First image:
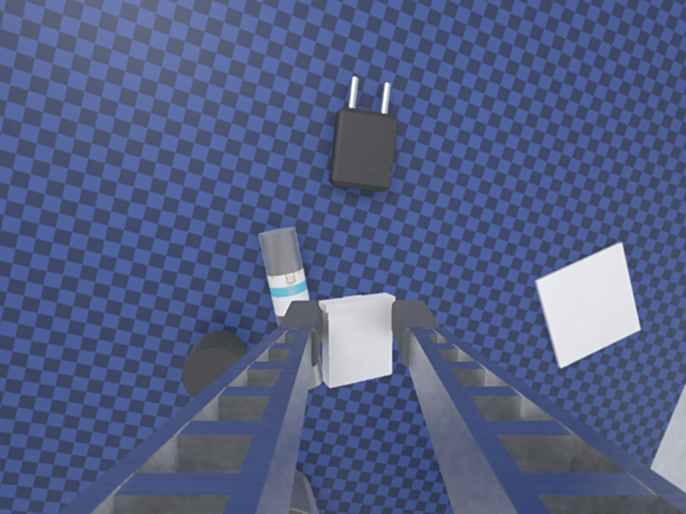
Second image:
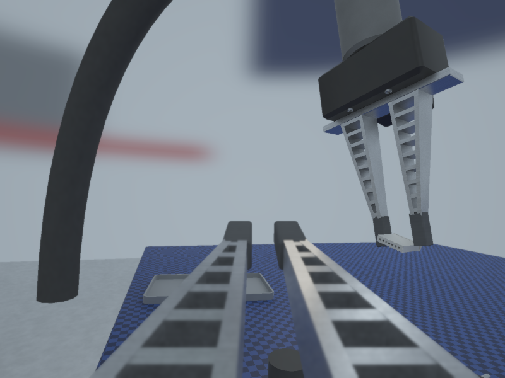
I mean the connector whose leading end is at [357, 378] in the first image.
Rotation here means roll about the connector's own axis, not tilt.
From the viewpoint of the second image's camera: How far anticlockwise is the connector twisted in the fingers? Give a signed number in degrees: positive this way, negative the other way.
-25.3

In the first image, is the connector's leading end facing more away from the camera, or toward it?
Away

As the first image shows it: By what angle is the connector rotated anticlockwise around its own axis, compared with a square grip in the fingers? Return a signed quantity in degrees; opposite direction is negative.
+25.3

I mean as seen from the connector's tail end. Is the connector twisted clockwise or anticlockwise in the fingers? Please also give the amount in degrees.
Anticlockwise, 25.3 deg

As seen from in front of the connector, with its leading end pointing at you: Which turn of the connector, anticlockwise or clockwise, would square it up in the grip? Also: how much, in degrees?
Anticlockwise, 25.3 deg
